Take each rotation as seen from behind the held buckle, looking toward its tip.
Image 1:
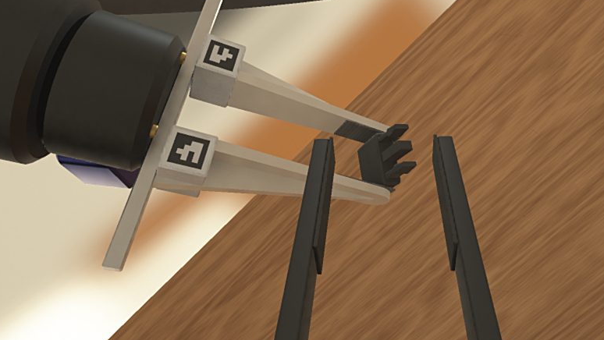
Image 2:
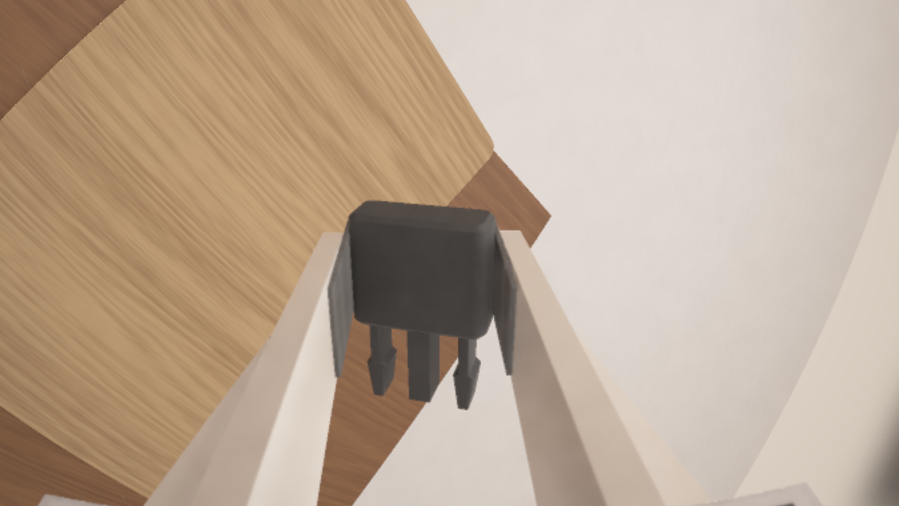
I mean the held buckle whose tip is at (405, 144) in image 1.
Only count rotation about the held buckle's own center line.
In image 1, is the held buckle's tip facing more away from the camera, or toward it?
Toward
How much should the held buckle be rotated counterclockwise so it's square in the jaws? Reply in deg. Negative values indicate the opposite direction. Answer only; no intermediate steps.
17
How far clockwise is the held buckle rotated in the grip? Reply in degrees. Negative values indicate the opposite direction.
17
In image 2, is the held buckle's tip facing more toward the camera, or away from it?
Away
